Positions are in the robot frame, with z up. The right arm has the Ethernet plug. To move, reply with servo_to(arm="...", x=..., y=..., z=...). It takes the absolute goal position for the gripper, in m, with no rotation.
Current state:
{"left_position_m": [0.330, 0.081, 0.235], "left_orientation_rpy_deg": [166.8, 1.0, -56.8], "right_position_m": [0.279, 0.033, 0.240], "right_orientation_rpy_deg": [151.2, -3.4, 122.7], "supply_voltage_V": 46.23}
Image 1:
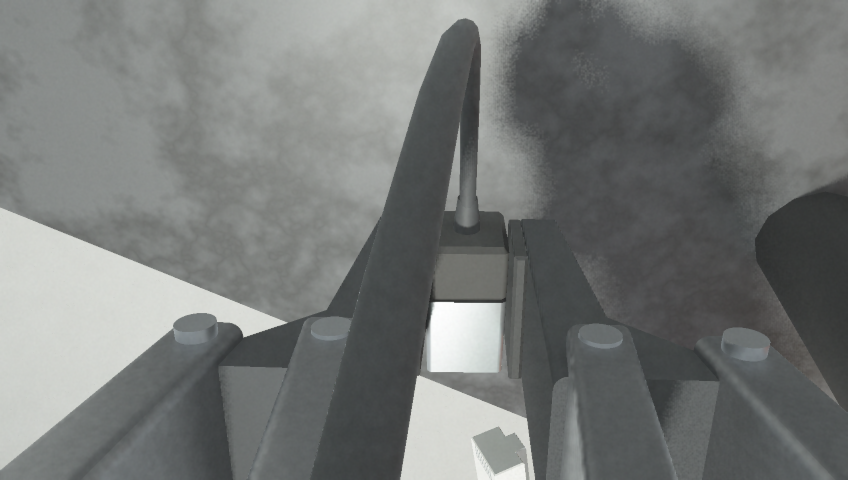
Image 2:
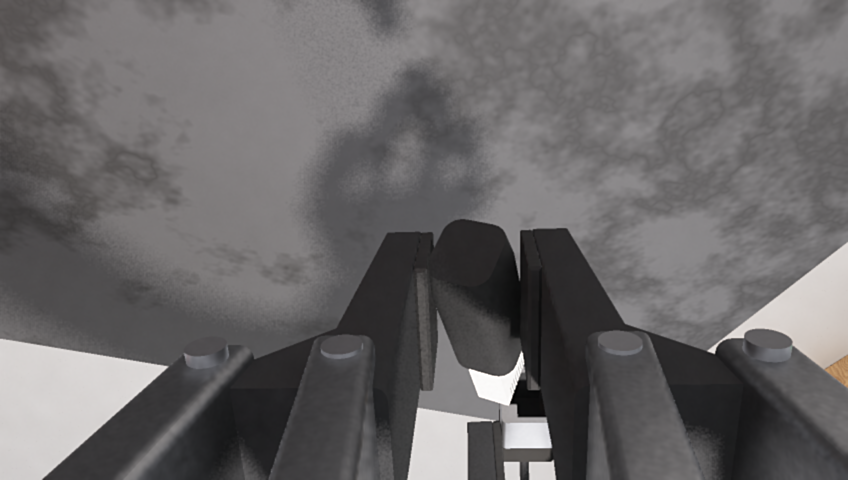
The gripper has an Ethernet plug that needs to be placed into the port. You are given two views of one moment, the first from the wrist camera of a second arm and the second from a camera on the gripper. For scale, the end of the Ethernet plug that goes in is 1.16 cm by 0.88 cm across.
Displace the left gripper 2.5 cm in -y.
servo_to(arm="left", x=0.330, y=0.056, z=0.235)
